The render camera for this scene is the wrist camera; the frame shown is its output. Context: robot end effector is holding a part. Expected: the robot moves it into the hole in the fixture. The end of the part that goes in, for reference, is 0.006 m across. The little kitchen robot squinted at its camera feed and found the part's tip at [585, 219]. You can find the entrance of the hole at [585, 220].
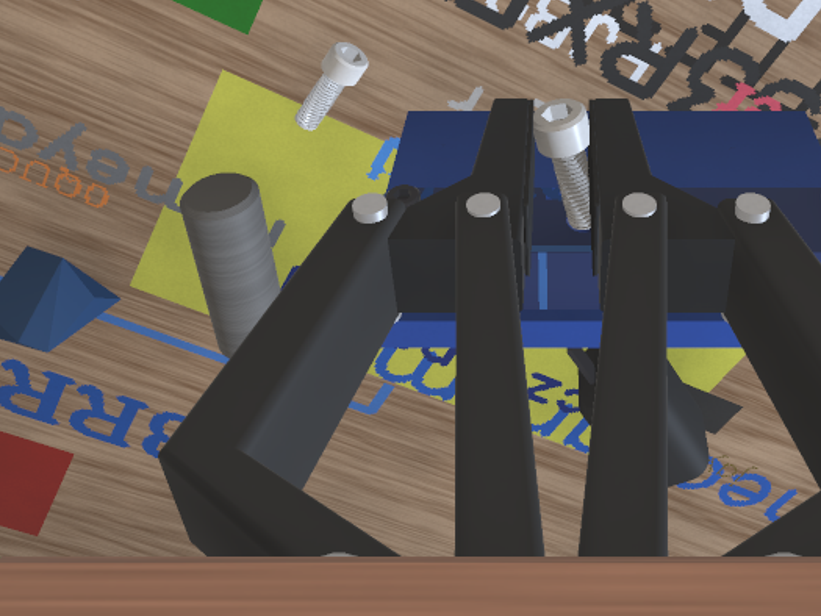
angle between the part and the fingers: 90°
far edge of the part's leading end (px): [585, 208]
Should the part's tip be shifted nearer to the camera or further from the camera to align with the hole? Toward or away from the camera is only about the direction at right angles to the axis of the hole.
further
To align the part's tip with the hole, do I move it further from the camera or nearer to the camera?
further
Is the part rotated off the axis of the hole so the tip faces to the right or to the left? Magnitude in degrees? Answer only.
12° right
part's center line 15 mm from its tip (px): [567, 151]
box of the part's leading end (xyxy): [569, 208, 601, 230]
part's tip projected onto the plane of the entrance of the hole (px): [584, 232]
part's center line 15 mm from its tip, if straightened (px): [586, 150]
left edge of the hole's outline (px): [566, 219]
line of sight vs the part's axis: 51°
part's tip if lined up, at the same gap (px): [585, 207]
